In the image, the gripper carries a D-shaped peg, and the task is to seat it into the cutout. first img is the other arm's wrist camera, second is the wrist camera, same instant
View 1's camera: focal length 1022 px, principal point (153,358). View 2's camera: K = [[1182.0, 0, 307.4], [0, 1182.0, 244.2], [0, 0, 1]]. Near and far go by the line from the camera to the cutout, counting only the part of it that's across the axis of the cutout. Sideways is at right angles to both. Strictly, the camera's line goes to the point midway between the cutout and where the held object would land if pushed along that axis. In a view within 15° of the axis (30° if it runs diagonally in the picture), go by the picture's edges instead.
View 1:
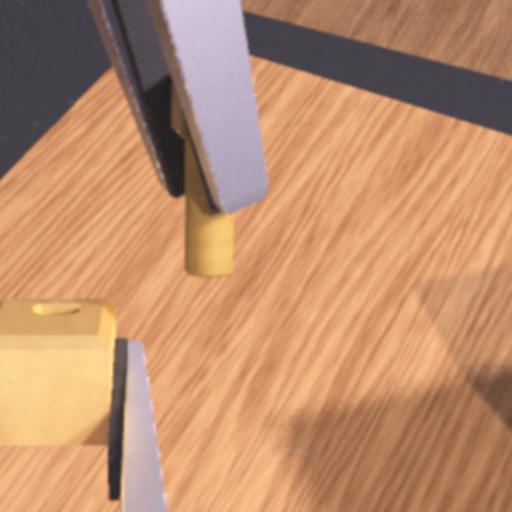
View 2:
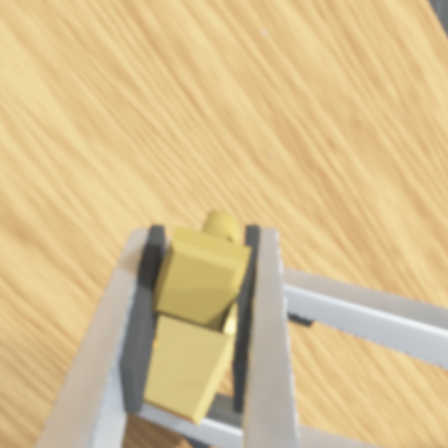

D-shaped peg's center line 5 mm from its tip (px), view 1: (209,238)
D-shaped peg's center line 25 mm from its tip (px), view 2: (199,281)

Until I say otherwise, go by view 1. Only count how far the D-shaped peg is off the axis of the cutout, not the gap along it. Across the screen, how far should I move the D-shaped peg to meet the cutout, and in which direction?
22 mm to the left

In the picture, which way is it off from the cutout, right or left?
right
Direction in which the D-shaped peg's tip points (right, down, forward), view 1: [0.00, 0.95, 0.32]
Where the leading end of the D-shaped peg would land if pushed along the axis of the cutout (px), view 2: (219,221)
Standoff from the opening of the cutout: 7 mm
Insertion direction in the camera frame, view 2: [0.01, -0.26, 0.97]
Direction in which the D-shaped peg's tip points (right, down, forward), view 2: [0.01, -0.26, 0.97]

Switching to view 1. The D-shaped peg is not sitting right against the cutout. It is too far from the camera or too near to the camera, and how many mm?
Too near to the camera, by 6 mm.
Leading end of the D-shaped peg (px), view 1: (208,272)
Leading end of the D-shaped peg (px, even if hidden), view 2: (216,232)
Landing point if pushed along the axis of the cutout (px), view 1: (207,317)
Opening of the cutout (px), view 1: (58,307)

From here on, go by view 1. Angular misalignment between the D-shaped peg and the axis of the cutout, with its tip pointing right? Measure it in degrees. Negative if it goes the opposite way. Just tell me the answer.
0.0
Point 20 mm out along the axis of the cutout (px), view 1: (54,176)
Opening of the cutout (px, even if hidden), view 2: (132,335)
